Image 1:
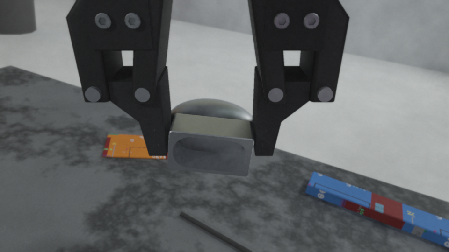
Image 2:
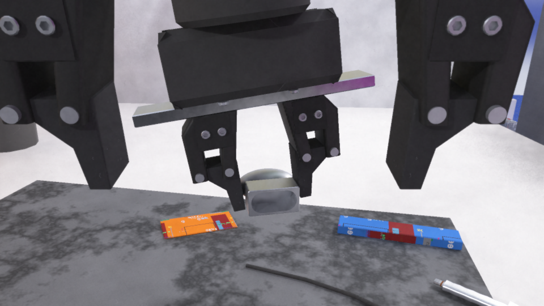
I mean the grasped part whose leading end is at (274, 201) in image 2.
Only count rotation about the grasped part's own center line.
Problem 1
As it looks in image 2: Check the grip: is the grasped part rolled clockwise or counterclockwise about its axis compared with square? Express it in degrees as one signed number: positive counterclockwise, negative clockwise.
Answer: -7

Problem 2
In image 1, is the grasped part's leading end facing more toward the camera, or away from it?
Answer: Toward
